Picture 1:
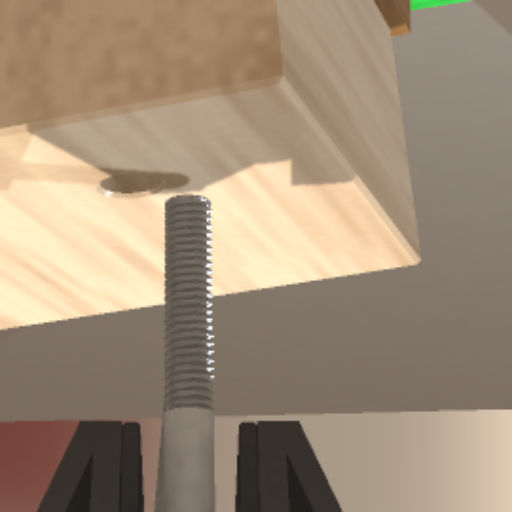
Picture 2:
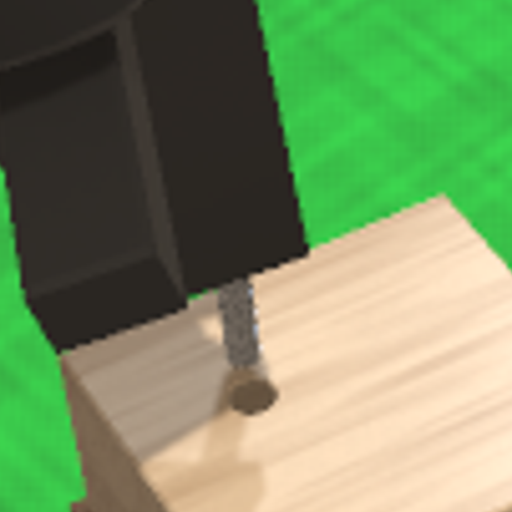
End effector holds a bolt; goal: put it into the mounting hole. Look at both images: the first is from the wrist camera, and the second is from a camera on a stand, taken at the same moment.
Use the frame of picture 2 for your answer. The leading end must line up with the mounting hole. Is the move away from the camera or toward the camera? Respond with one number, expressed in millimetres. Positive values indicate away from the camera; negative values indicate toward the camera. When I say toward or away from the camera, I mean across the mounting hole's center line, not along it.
-3.5

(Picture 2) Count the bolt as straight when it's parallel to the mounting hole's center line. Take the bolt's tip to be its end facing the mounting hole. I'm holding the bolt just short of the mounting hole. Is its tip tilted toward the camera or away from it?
Away from the camera.

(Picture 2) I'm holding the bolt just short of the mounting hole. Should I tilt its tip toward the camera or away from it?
Toward the camera.
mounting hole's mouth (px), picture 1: [131, 186]
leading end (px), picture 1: [188, 202]
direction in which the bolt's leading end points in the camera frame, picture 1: [0.00, -0.86, 0.52]
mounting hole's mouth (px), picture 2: [252, 395]
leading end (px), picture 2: [243, 355]
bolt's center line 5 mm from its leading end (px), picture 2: [238, 314]
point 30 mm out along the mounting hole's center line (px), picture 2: [211, 113]
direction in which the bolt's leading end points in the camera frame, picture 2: [0.02, 0.62, 0.79]
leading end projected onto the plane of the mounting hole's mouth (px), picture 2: [245, 366]
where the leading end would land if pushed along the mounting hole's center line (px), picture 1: [186, 182]
